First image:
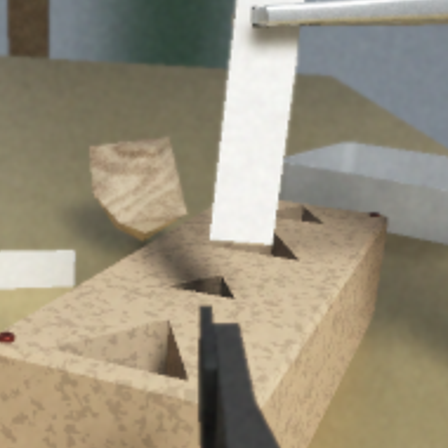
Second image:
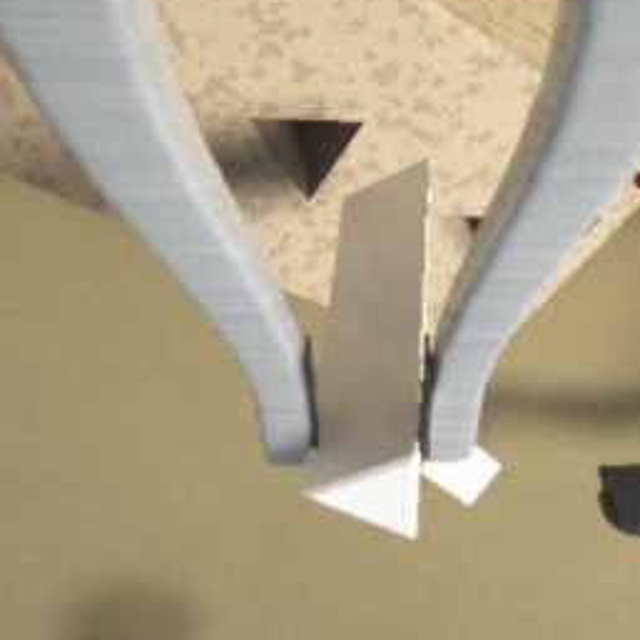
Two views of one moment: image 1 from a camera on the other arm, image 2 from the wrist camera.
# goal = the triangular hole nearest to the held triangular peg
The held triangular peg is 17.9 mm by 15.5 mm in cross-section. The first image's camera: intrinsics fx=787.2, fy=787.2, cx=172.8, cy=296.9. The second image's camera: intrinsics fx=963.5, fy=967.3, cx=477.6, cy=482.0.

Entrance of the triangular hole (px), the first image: (207, 286)
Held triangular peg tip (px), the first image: (235, 241)
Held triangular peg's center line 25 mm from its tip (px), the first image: (246, 151)
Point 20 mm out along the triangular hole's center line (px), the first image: (212, 223)
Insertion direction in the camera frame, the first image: [-0.05, 0.94, 0.35]
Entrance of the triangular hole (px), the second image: (307, 148)
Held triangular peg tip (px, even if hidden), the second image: (401, 197)
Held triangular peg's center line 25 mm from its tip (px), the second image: (394, 281)
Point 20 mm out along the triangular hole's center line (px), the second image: (312, 215)
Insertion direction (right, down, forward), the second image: [-0.15, -0.80, 0.57]
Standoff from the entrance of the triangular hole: 19.3 mm
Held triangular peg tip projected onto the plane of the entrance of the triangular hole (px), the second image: (390, 134)
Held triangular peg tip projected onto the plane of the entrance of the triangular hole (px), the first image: (230, 305)
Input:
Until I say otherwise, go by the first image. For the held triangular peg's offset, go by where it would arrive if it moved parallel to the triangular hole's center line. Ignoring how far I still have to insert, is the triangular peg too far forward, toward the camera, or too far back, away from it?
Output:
It's too far forward.
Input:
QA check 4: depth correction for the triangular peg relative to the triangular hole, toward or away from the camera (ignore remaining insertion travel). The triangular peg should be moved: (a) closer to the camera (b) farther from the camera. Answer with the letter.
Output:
b
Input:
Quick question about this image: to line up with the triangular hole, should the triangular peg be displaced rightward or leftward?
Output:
It should be displaced leftward.
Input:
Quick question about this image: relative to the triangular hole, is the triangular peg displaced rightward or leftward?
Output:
It's displaced rightward.
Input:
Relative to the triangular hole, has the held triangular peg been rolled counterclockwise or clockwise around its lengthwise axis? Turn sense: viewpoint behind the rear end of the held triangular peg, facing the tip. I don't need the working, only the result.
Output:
Counterclockwise
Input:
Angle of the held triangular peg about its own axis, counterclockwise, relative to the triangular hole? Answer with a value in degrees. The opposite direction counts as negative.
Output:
33.6
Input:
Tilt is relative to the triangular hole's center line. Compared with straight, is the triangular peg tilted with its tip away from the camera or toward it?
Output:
It's tilted with its tip toward the camera.
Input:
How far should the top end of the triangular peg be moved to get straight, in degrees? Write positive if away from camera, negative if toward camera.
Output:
-9.4°
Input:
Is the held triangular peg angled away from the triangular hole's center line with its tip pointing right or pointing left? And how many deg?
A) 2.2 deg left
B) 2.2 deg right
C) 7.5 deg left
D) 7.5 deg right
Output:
A
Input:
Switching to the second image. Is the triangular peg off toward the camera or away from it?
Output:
toward
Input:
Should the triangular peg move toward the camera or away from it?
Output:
away
